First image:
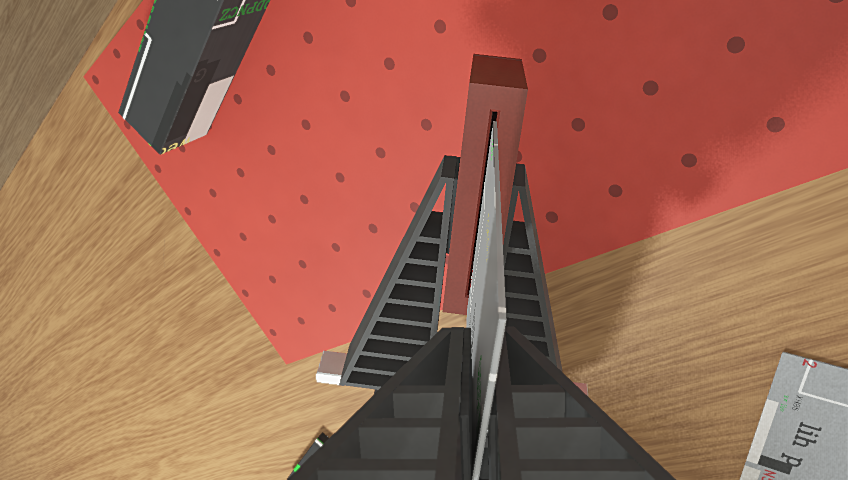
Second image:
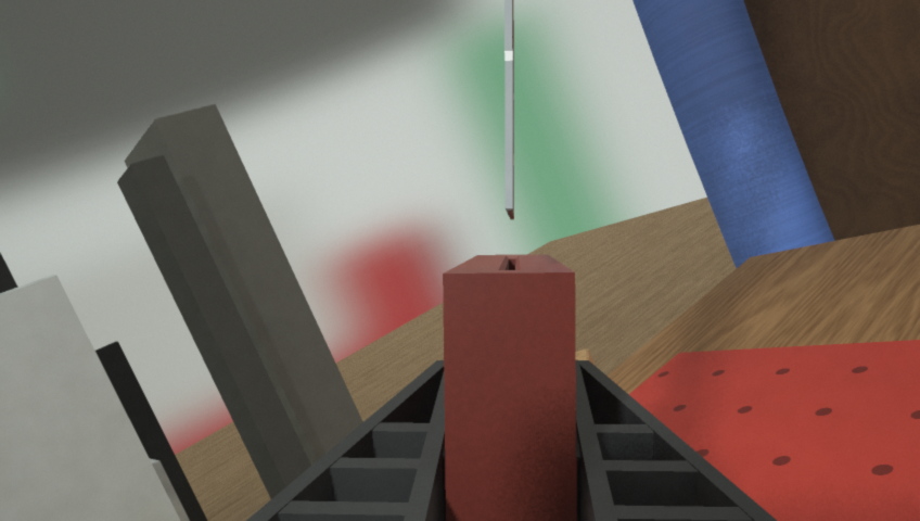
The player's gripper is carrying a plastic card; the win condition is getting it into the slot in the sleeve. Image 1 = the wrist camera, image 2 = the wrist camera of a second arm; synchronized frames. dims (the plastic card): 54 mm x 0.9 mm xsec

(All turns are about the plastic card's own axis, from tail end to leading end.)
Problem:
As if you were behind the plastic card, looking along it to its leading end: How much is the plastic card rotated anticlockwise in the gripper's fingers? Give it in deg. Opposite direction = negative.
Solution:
-8

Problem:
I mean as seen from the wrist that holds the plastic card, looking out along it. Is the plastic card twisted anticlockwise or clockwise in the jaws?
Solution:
Clockwise

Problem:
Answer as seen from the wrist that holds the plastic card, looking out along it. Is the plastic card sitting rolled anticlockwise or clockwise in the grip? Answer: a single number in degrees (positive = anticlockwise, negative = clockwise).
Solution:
-8
